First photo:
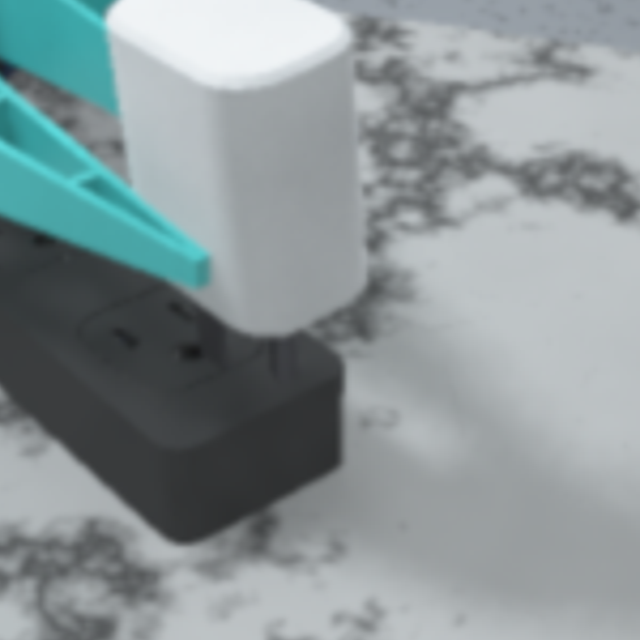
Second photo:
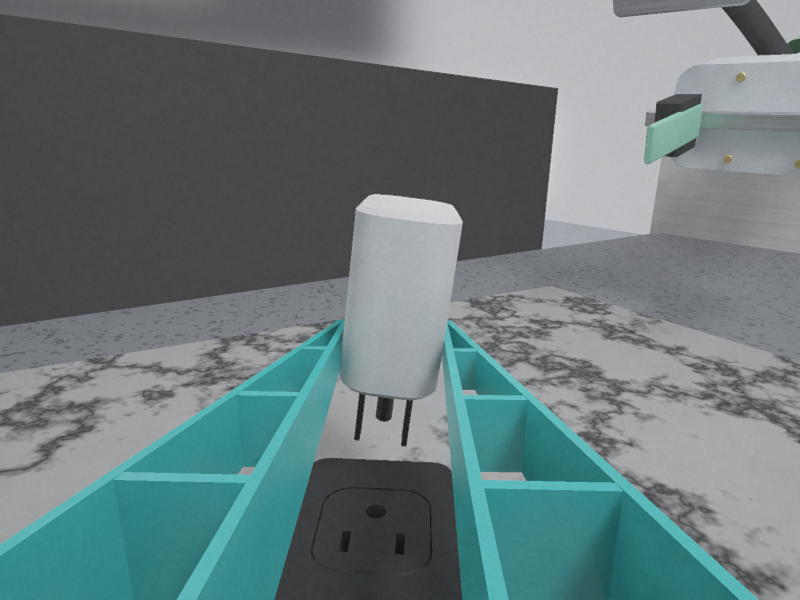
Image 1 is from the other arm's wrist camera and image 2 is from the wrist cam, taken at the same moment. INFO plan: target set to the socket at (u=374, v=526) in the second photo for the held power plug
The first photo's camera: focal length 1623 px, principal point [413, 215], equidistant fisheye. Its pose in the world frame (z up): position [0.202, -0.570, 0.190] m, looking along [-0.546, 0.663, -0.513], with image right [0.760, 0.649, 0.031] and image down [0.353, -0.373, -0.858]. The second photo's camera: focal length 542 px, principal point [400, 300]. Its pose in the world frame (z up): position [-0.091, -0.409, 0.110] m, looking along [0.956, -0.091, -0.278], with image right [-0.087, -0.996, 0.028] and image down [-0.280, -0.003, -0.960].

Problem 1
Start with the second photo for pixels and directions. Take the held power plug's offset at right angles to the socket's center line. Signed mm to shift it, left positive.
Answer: 1 mm

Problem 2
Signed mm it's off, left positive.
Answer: -1 mm

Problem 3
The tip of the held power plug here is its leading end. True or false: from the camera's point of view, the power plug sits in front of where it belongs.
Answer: False

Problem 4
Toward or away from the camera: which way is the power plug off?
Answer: Away from the camera

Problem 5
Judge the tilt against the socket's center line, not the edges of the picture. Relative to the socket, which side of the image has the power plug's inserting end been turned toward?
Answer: Left

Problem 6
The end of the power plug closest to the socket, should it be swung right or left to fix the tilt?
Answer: It should be swung right.

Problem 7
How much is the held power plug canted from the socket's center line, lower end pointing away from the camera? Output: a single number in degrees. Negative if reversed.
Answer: 0

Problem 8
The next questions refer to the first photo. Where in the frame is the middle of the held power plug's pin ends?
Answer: [264, 357]

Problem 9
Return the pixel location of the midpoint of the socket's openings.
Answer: [170, 336]

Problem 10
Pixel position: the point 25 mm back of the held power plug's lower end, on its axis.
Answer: [249, 234]

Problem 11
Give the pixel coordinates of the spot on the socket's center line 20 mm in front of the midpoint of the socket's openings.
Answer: [165, 241]

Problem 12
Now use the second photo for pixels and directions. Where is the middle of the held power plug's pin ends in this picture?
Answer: [382, 428]

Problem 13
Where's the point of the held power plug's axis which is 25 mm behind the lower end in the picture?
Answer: [392, 346]

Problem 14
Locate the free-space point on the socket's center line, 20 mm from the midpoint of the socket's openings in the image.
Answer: [375, 452]

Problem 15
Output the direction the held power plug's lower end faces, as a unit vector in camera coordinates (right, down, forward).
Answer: [-0.12, 0.95, 0.28]

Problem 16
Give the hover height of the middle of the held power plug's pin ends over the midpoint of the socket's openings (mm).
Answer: 10 mm

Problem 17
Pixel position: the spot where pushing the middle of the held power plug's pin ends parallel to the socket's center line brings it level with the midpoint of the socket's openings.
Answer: [381, 461]

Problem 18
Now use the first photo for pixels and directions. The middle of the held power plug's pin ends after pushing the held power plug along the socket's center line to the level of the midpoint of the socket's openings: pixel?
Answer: [265, 407]
